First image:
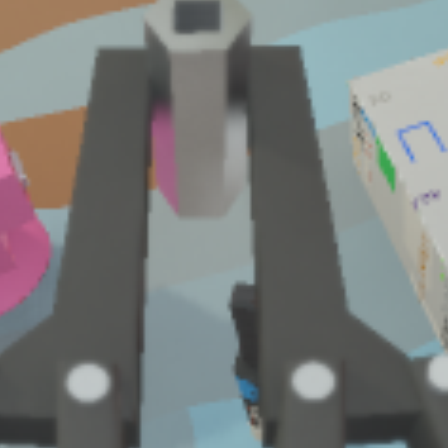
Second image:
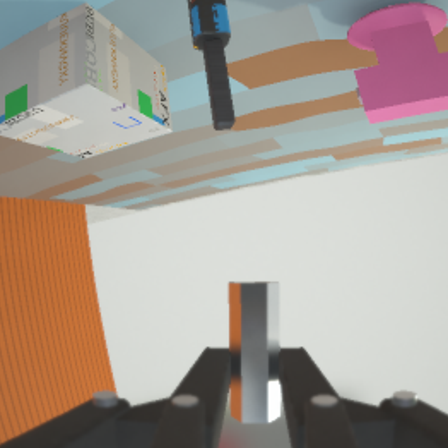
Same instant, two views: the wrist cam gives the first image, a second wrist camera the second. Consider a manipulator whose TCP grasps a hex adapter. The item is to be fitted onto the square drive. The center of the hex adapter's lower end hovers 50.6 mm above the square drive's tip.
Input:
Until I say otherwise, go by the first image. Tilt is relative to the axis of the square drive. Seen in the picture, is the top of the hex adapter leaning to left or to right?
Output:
right

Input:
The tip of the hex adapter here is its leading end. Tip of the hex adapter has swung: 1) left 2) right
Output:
1

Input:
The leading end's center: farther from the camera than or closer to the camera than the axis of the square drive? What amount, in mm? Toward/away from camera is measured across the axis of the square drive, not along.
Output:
7.5 mm closer

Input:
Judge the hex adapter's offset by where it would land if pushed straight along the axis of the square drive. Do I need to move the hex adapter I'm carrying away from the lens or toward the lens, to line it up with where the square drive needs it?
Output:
I need to move it away from the lens.

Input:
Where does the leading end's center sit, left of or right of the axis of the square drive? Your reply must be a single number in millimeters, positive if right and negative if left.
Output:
-3.2

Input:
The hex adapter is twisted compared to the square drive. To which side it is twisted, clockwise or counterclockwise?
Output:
Counterclockwise

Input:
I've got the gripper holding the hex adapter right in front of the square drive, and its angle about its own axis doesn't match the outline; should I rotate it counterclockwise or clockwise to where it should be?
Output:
Rotate it 15° clockwise.

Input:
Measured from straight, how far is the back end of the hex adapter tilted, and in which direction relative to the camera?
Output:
5°, toward the camera

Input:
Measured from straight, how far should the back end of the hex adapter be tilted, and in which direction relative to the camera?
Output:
5°, away from the camera
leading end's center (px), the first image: (201, 186)
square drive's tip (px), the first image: (244, 293)
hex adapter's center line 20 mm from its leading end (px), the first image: (199, 114)
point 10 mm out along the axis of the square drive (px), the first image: (239, 270)
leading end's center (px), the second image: (254, 281)
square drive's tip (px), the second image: (224, 127)
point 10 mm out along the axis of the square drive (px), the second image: (229, 156)
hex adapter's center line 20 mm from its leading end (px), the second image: (254, 348)
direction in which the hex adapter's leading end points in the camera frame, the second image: [-0.01, -1.00, 0.05]
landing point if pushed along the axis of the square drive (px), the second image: (228, 119)
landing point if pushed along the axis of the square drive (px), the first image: (238, 325)
